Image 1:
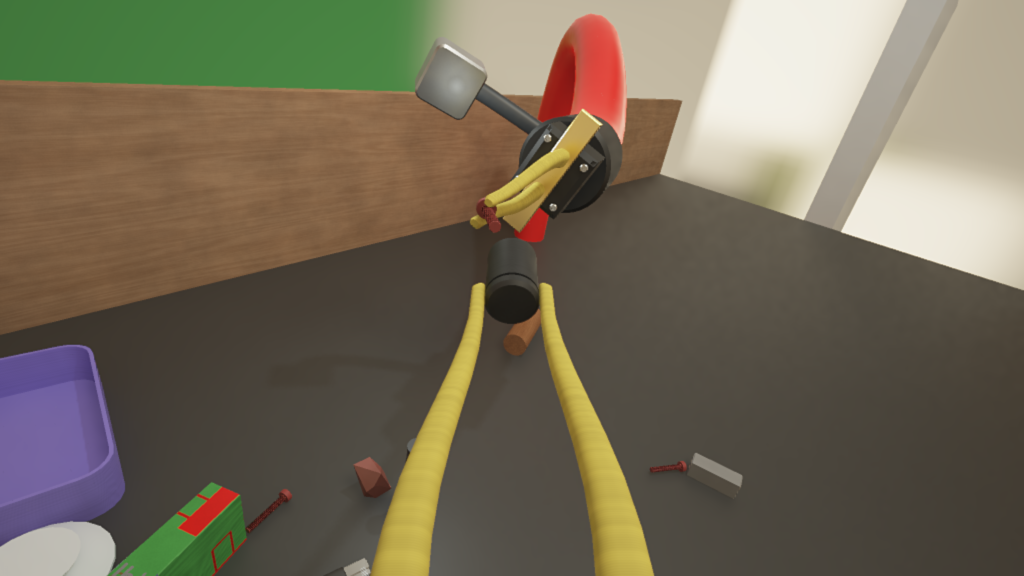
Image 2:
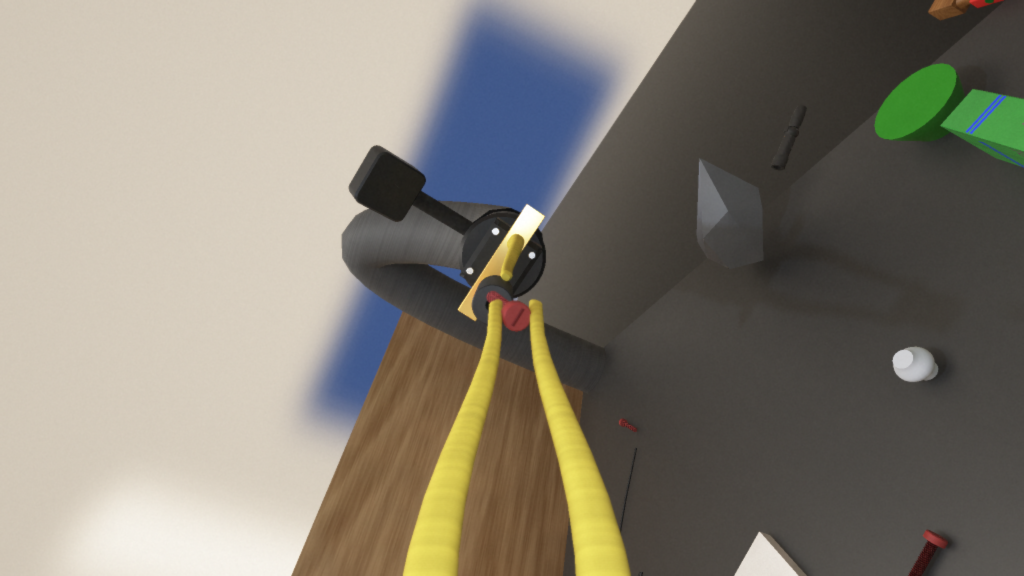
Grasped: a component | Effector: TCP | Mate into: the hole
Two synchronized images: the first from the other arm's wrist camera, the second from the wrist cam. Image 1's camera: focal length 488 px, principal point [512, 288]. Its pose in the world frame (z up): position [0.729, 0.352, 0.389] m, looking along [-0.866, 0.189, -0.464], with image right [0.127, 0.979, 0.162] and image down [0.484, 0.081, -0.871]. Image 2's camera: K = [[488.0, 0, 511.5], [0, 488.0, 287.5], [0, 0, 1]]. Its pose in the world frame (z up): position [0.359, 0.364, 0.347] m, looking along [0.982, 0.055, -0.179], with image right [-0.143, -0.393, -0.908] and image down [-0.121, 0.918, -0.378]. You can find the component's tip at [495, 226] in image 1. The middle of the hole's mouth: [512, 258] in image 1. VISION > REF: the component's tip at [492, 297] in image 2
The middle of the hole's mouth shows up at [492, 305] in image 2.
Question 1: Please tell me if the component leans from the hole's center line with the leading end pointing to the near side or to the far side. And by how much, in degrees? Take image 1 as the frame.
near side, 13 deg
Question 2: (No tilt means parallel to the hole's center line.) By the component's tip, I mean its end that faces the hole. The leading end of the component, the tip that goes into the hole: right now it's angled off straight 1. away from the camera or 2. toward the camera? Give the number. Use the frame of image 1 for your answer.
2
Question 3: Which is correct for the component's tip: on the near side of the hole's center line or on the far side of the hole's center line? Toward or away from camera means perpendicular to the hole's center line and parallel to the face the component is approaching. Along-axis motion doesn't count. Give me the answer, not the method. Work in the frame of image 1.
near side
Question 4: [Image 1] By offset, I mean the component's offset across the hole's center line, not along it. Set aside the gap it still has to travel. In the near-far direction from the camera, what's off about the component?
It's too near the camera.
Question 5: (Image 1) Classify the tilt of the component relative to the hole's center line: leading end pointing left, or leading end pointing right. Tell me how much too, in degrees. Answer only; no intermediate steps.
right, 8 deg
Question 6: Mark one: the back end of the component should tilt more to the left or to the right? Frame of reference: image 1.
right
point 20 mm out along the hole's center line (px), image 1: [512, 233]
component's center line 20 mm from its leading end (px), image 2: [505, 307]
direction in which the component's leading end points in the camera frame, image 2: [-0.26, -0.16, 0.95]
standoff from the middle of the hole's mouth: 19.1 mm
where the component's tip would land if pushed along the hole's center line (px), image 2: [494, 288]
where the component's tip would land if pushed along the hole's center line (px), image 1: [493, 251]
